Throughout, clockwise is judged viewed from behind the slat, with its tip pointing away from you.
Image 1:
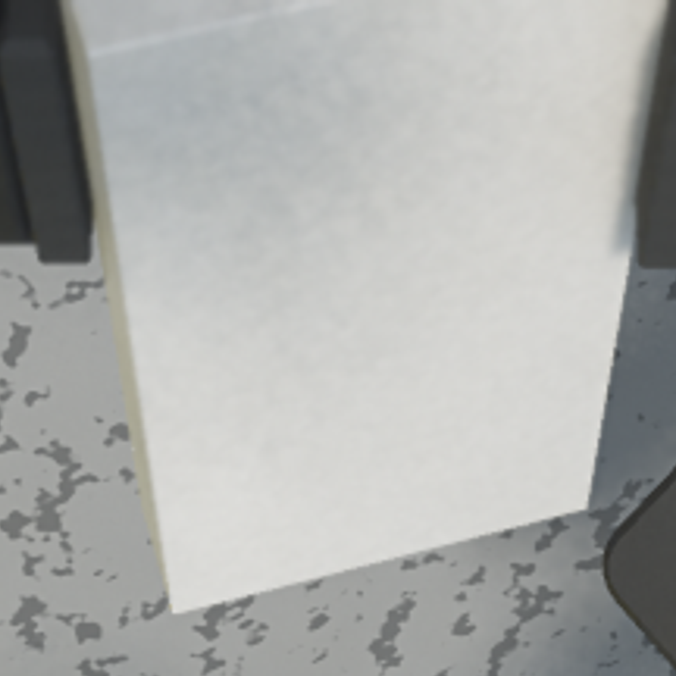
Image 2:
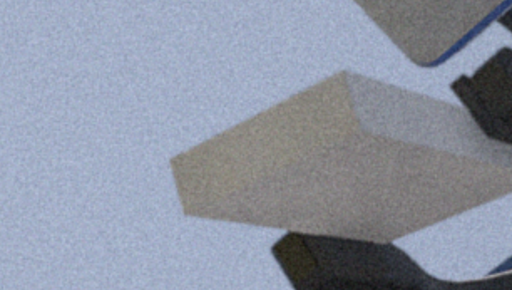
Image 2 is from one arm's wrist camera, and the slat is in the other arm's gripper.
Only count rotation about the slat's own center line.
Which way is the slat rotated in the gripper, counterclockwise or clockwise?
Counterclockwise
